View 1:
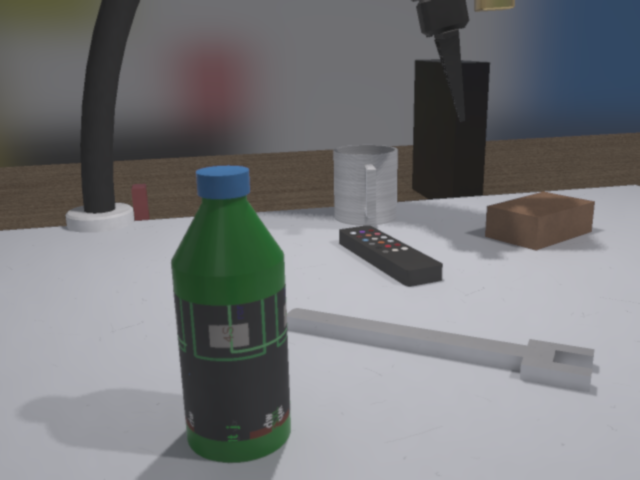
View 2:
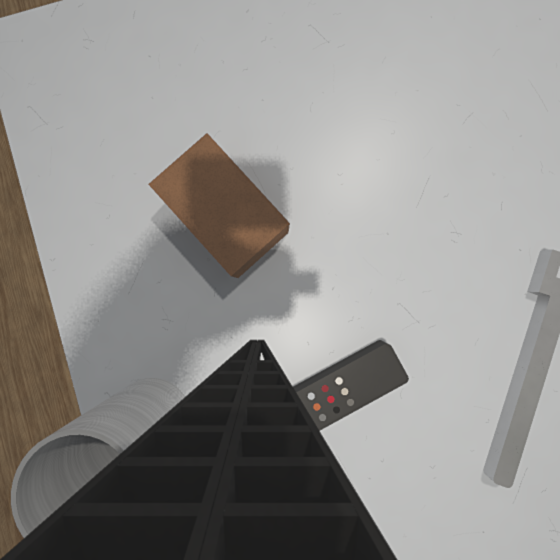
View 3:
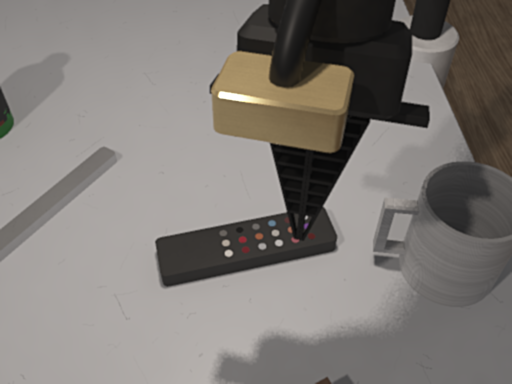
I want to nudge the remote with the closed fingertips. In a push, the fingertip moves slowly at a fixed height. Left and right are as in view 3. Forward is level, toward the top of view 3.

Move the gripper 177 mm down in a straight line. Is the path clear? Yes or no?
No
